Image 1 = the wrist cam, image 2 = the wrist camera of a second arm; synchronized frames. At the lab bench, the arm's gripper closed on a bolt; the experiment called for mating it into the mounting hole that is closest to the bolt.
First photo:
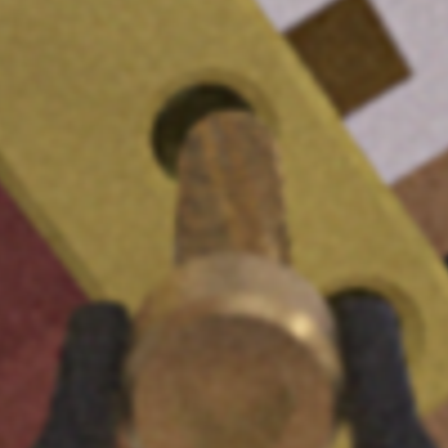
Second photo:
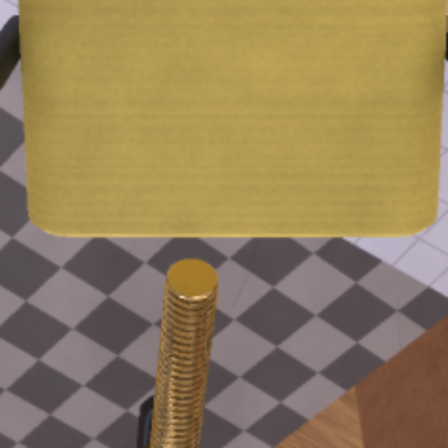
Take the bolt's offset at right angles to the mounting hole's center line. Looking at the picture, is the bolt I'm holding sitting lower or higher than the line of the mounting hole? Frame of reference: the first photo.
higher
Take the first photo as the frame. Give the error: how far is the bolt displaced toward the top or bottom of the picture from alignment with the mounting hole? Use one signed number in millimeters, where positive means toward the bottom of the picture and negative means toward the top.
-1.5 mm
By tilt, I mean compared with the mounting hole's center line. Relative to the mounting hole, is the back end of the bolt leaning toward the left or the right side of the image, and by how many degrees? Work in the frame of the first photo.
Toward the left side, 11.5 degrees
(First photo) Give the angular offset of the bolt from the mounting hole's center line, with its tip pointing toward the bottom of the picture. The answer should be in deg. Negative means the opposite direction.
-0.9
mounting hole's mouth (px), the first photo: [208, 140]
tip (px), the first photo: [230, 159]
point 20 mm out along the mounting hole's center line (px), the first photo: [260, 208]
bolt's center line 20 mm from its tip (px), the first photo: [231, 241]
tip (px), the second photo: [192, 277]
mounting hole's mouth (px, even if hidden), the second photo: [202, 203]
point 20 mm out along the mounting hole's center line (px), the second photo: [203, 326]
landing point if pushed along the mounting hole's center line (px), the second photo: [191, 205]
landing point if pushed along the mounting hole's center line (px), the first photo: [202, 123]
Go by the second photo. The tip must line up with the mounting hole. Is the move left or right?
right
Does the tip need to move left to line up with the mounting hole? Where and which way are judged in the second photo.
no
